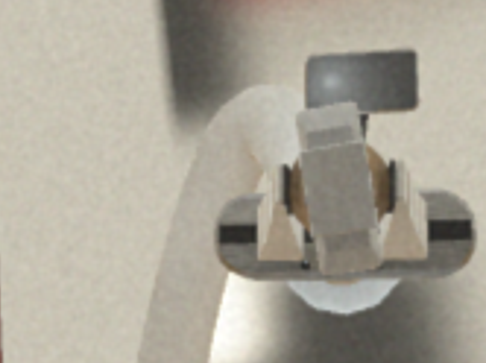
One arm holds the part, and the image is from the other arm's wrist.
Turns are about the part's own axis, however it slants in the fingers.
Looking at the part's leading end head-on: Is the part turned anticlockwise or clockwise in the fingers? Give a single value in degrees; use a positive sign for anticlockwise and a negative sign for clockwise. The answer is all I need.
8
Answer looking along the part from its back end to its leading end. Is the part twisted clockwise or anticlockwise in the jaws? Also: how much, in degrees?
clockwise, 8°
